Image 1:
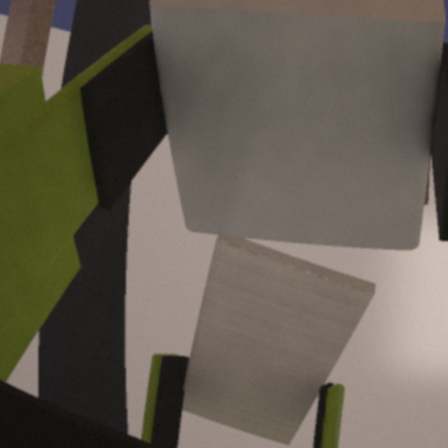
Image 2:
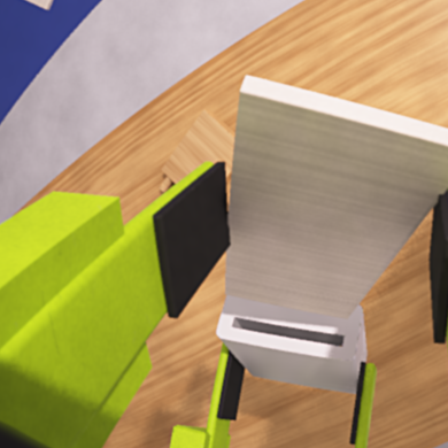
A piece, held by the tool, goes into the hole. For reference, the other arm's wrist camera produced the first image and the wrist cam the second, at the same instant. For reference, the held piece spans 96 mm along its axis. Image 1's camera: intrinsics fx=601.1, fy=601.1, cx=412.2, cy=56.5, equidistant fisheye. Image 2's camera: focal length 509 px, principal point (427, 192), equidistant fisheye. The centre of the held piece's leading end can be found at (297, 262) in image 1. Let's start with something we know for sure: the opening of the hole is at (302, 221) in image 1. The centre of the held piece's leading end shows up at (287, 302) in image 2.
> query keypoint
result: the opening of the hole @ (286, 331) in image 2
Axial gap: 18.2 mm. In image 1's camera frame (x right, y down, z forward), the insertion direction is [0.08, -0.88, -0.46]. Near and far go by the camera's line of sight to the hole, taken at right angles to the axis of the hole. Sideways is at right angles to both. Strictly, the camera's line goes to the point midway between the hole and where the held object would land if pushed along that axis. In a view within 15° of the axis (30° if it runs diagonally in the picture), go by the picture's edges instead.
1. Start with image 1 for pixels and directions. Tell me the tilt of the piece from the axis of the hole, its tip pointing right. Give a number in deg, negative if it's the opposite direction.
17
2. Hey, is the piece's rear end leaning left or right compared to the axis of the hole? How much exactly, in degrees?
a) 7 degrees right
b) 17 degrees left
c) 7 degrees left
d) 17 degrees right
b
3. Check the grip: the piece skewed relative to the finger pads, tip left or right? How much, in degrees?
17 degrees right
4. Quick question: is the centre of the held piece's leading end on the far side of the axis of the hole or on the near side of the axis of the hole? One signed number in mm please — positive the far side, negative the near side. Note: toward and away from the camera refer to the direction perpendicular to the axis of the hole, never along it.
4.5
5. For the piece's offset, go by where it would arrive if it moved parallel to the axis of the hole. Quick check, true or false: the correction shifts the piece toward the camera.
True
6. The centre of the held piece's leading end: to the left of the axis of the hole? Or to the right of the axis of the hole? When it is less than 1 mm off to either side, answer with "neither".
left
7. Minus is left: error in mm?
-1.7 mm
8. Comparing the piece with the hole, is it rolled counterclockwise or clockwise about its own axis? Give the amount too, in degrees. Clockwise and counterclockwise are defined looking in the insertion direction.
4 degrees counterclockwise
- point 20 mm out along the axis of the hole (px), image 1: (305, 280)
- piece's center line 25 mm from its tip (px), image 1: (275, 319)
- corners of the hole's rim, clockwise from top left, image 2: (233, 316), (344, 335), (342, 346), (231, 327)
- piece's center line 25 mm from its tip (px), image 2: (297, 274)
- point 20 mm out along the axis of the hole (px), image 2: (276, 310)
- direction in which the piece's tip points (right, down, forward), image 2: [-0.36, 0.51, 0.78]
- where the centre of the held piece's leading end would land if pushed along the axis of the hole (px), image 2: (295, 322)
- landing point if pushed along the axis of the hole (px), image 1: (293, 208)
